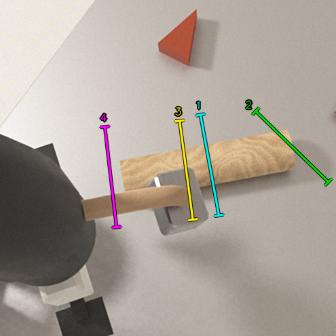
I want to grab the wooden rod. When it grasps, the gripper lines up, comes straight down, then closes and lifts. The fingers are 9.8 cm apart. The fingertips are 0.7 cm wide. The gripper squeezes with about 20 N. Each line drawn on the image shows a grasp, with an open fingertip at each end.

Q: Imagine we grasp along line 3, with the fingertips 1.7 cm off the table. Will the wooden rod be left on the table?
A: No.
